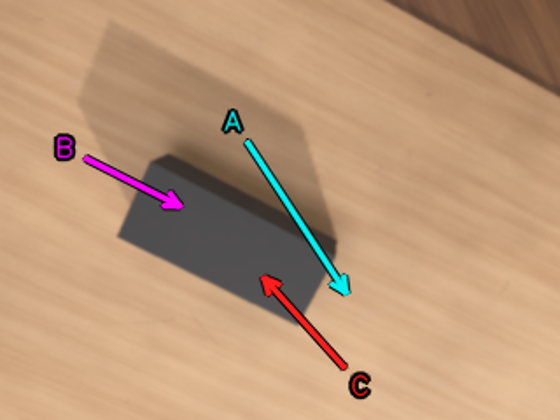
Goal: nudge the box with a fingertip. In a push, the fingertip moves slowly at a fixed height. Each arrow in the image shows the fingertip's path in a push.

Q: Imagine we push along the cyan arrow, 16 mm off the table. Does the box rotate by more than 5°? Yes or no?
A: Yes
